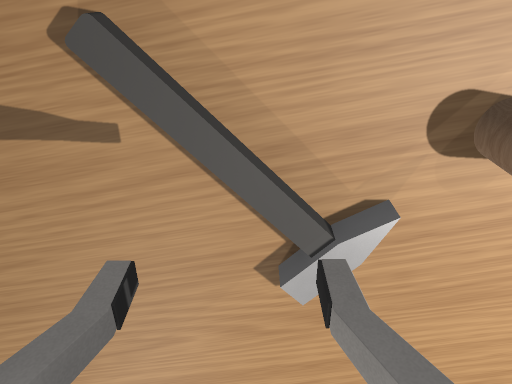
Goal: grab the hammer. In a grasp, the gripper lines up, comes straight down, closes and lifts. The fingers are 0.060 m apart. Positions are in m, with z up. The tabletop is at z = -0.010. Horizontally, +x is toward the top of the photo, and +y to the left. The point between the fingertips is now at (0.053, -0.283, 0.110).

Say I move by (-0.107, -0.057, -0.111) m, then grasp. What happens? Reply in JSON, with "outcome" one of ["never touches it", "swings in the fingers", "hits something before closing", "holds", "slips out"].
{"outcome": "slips out"}

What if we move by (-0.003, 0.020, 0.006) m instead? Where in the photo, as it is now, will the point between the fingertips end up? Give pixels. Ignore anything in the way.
(164, 291)

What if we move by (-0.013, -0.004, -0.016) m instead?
(241, 270)

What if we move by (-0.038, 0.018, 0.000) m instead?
(183, 349)

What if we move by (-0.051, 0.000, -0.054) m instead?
(237, 281)

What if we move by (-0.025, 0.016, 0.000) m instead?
(185, 326)

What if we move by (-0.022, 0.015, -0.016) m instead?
(192, 289)
